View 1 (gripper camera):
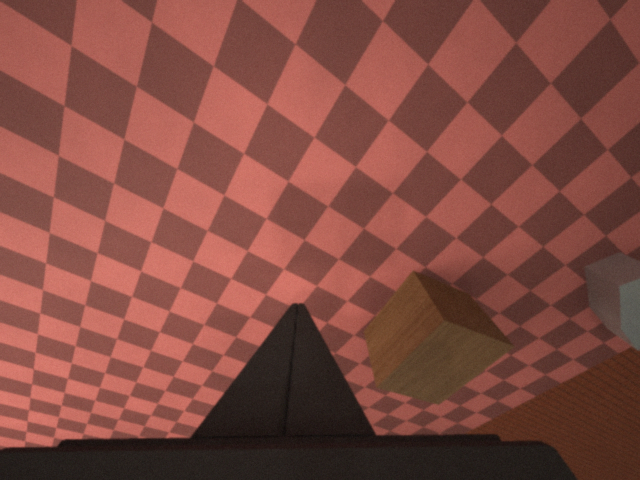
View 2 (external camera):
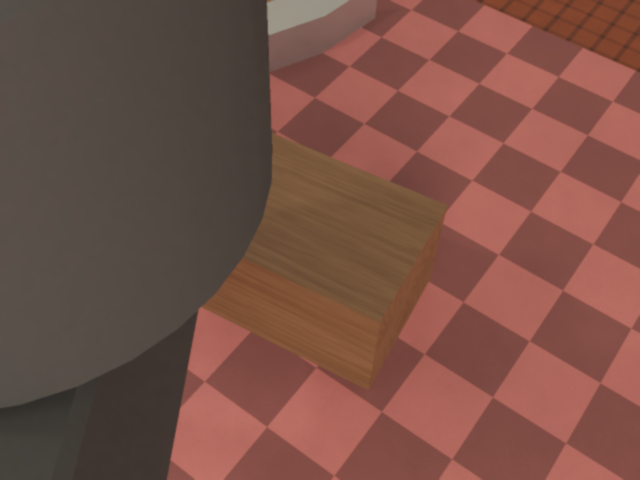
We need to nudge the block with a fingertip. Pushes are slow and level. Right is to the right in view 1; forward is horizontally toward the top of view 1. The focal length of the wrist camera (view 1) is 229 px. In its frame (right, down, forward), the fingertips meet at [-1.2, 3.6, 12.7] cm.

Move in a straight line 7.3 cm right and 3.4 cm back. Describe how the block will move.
It slides along with almost no turn.

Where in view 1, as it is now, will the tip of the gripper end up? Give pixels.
[417, 345]
